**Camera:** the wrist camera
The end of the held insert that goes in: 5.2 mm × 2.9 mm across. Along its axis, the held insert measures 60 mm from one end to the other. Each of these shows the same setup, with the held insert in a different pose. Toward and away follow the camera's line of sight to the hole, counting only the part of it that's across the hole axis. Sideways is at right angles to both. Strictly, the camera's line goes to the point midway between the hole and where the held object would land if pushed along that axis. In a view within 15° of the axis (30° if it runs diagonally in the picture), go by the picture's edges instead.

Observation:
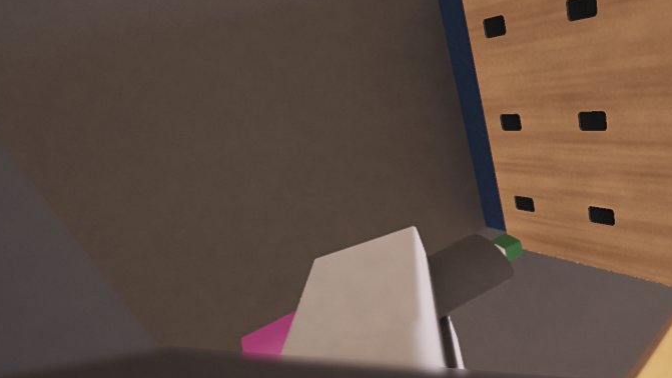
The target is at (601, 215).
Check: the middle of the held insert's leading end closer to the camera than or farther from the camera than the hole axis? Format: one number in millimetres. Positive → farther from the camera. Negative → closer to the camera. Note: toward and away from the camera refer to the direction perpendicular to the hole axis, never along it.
-3

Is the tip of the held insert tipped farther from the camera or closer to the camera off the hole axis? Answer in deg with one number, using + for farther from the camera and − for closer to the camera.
-13

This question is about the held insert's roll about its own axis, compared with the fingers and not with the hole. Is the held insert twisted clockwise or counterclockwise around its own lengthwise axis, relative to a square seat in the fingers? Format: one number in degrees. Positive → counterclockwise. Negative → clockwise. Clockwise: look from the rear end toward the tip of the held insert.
1

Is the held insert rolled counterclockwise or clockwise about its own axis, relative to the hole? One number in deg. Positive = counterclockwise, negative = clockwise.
0
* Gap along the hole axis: 25 mm

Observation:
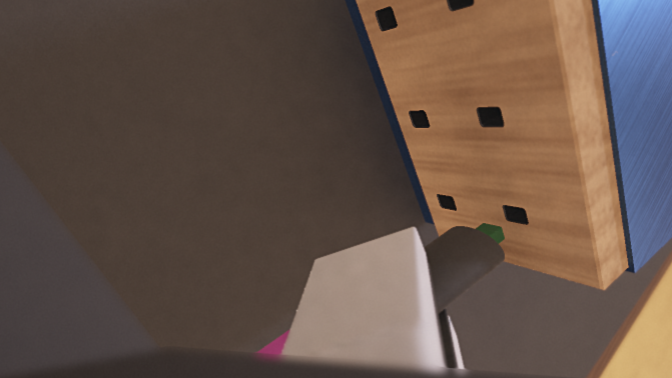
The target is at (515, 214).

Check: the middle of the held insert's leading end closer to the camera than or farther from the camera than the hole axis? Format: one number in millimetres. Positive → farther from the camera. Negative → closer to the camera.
0

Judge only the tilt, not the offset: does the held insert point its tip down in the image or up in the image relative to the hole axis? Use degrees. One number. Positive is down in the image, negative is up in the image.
0

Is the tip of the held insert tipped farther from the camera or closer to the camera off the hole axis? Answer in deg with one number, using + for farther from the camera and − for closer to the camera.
0

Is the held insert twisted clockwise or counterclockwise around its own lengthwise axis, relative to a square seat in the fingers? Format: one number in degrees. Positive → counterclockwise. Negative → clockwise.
0

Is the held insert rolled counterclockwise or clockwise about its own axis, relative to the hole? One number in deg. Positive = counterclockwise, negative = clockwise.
0
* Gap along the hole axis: 6 mm

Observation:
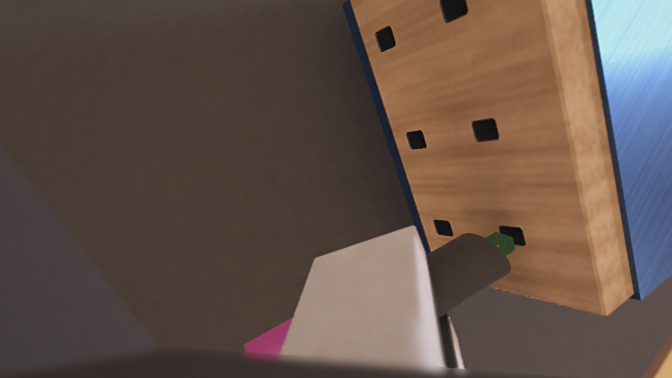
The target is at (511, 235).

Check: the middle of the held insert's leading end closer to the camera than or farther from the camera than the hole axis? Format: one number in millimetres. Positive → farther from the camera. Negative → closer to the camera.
1

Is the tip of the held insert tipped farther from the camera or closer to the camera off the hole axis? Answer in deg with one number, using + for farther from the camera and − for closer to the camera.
-7

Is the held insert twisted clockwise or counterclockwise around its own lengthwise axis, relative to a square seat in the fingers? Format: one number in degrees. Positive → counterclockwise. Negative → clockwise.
1

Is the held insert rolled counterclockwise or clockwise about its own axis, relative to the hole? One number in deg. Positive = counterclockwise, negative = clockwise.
-6
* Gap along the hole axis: 1 mm

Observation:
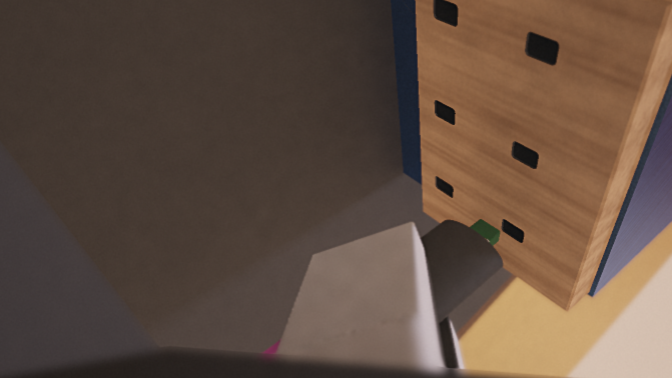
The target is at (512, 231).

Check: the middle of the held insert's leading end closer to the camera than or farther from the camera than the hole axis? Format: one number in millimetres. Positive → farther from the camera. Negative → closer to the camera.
-8

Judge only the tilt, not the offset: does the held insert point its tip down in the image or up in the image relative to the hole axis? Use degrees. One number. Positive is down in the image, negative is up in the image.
-2

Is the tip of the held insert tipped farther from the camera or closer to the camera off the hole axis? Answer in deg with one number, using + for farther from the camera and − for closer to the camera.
2

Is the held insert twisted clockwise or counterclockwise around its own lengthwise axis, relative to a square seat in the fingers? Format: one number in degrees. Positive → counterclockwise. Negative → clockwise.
-26

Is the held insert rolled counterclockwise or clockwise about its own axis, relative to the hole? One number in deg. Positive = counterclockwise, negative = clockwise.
-2
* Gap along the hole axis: 10 mm

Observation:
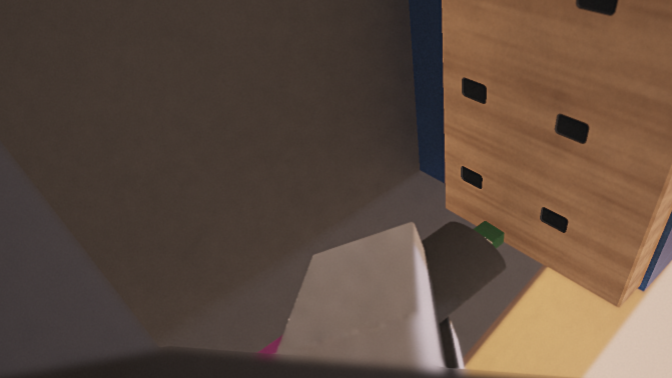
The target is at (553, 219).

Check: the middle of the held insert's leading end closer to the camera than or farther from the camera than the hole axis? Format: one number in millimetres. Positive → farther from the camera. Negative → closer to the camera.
3

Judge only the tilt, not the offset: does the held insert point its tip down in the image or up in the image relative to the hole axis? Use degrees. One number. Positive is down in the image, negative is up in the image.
2

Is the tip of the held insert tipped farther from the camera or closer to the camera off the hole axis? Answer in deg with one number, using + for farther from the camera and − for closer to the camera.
-2

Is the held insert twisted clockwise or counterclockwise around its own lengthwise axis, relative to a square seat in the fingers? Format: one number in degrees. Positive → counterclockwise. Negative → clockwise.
-24

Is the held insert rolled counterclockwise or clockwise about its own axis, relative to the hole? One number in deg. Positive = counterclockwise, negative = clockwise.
-1
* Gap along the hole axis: 10 mm

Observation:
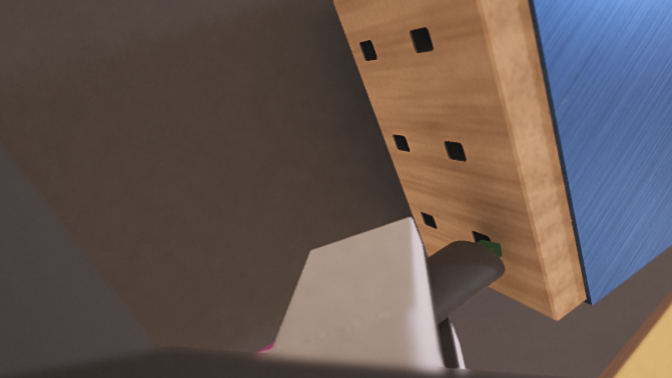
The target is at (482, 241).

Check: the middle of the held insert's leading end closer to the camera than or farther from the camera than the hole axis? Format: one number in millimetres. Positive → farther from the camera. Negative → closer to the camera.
-3

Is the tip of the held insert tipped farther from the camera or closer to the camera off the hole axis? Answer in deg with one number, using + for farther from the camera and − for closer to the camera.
13

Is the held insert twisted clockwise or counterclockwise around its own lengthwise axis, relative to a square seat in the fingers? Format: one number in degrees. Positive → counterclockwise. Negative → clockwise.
-1

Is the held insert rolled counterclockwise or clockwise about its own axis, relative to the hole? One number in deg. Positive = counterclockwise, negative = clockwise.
0
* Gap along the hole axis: 1 mm

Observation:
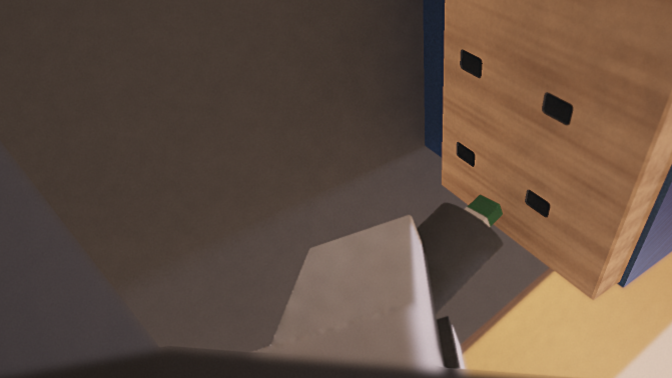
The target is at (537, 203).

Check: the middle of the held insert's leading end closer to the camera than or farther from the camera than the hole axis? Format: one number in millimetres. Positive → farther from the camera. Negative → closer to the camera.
-2

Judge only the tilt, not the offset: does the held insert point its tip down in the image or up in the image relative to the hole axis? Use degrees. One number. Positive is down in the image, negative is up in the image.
-14

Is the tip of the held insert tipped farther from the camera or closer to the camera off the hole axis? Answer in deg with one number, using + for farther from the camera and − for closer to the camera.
-11

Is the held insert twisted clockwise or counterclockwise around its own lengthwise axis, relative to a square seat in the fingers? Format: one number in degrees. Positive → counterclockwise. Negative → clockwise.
-17

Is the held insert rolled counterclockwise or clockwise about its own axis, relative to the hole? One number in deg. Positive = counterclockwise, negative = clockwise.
7
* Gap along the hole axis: 11 mm
